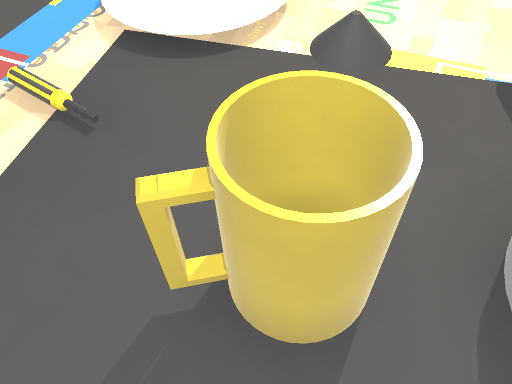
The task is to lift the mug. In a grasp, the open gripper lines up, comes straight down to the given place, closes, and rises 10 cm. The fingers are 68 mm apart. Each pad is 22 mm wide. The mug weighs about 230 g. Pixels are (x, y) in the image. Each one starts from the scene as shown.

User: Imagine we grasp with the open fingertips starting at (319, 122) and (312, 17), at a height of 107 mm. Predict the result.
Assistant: The fingers miss it, and close on air.

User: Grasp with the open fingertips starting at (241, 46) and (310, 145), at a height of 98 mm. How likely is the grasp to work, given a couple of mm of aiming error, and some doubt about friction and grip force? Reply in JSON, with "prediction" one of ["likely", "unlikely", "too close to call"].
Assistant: {"prediction": "too close to call"}

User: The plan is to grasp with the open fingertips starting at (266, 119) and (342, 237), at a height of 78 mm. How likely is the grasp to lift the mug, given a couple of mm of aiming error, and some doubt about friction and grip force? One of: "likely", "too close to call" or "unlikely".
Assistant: unlikely

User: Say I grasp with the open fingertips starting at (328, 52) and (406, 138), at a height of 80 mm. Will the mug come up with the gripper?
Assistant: No

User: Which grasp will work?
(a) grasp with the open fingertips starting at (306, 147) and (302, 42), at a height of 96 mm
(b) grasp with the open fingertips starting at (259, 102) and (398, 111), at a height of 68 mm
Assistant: (a)
